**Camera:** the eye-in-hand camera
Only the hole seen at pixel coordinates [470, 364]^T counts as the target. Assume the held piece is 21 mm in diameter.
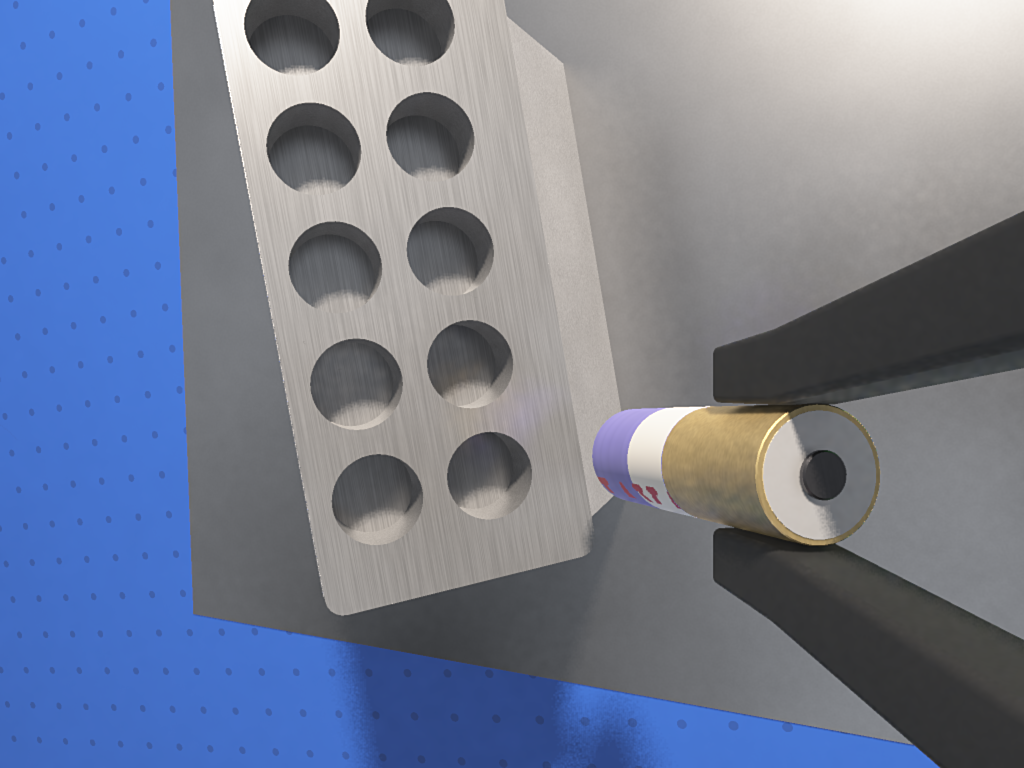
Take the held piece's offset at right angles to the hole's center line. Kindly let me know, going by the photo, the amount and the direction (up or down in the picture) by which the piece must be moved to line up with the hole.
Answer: Up, 18 mm
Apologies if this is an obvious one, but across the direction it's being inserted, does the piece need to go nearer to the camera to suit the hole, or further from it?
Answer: nearer
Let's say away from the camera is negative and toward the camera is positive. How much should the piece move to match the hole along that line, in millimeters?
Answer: +34 mm
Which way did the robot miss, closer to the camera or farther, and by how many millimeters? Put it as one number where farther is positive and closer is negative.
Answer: +34 mm
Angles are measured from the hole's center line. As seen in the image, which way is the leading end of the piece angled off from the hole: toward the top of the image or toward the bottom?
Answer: bottom
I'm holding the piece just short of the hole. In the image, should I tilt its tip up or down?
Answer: Up
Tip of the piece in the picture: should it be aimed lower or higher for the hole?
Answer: higher
